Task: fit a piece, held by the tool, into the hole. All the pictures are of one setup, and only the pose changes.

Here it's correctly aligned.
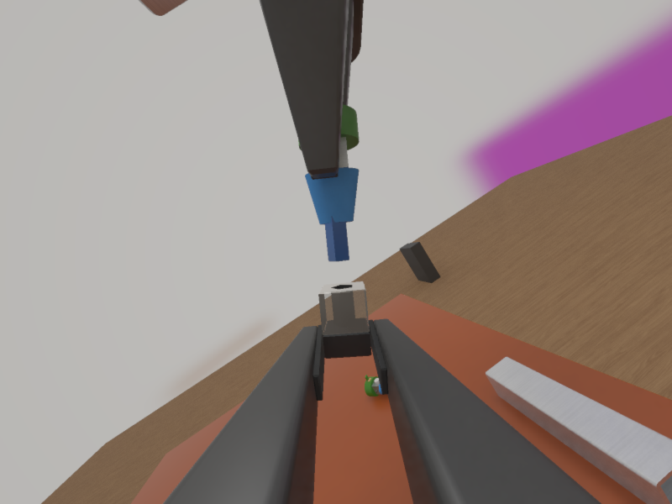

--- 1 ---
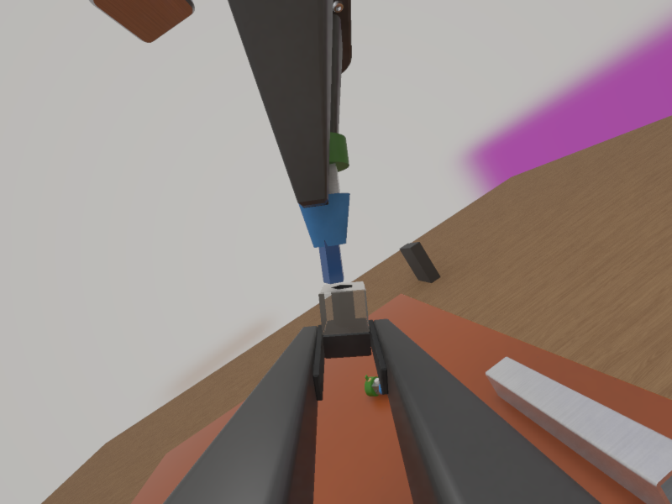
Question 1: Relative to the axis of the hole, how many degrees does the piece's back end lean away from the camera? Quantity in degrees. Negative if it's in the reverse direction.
-2
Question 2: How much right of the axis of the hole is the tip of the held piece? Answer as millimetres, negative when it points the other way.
-3.4
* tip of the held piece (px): x=334, y=281

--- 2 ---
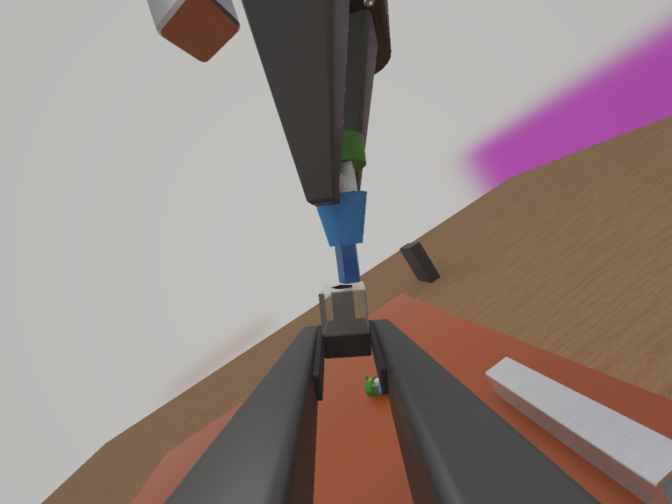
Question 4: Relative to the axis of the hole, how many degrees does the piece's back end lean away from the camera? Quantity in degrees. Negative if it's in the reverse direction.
+1
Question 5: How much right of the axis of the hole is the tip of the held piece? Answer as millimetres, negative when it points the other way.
+4.0
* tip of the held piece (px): x=350, y=281

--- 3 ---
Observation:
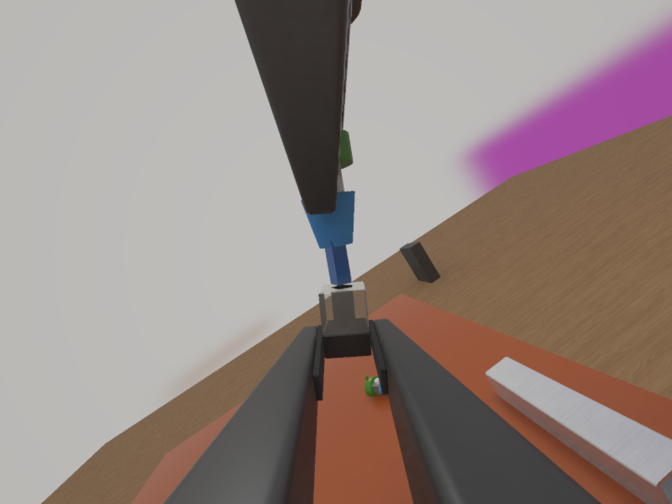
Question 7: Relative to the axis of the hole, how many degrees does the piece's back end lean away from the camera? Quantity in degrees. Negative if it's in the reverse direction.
-3
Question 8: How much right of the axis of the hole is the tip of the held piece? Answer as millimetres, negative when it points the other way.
+0.1
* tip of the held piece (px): x=342, y=282

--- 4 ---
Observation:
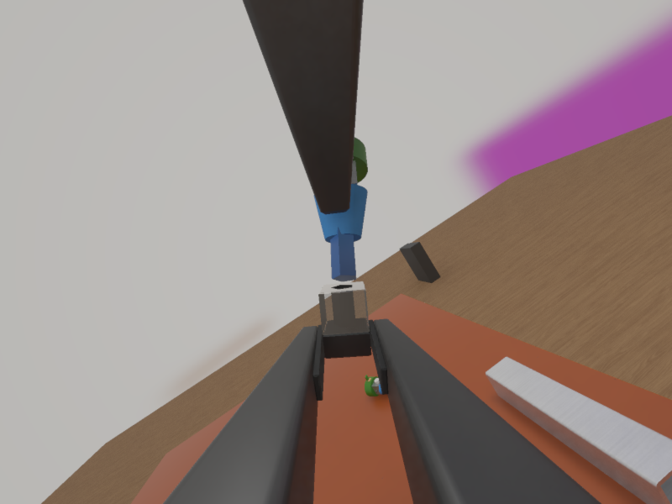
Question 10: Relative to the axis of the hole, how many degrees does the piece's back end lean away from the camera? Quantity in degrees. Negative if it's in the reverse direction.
+26
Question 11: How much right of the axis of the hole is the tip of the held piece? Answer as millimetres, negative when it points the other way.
+1.5
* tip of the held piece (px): x=345, y=278

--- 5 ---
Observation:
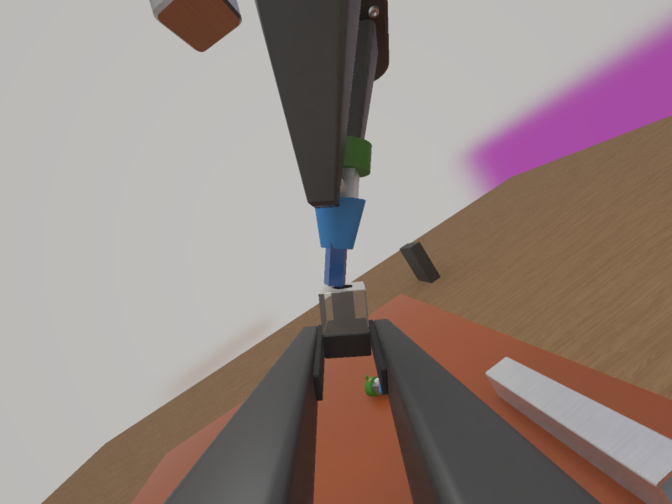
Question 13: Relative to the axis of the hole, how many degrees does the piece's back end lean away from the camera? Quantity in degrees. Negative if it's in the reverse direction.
0
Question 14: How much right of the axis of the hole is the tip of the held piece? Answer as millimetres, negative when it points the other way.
-3.5
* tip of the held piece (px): x=334, y=284

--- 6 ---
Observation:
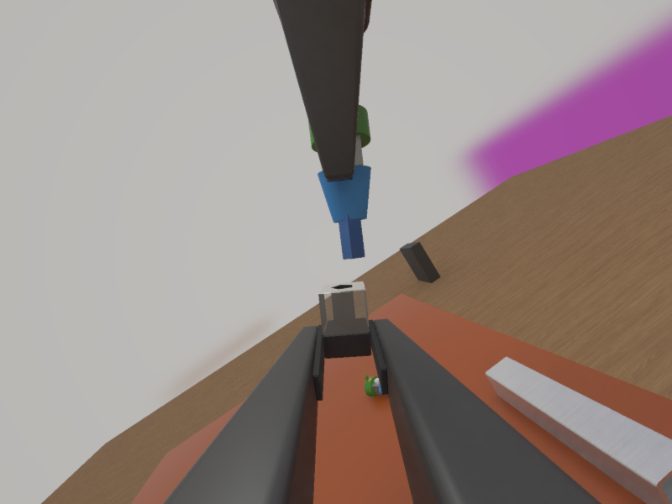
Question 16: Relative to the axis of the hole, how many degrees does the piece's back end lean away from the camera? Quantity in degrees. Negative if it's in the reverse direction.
+2
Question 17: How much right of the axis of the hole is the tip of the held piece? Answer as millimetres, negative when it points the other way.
+6.8
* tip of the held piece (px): x=354, y=258

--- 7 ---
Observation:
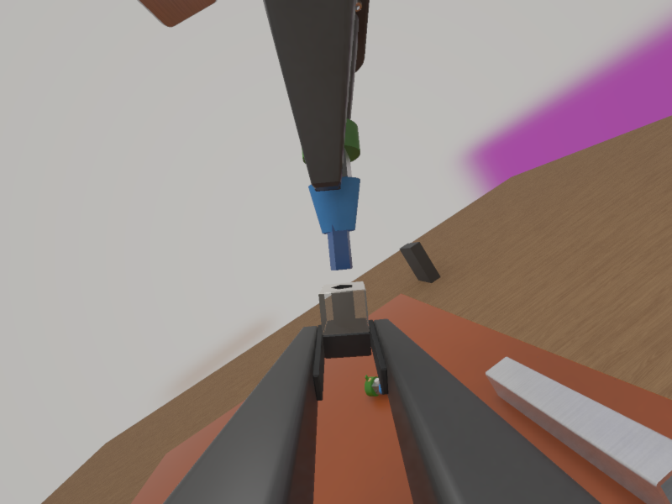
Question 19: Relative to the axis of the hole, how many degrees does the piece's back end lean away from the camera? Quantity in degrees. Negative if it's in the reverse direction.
+5
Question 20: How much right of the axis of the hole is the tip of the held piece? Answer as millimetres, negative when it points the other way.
+0.6
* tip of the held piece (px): x=342, y=269
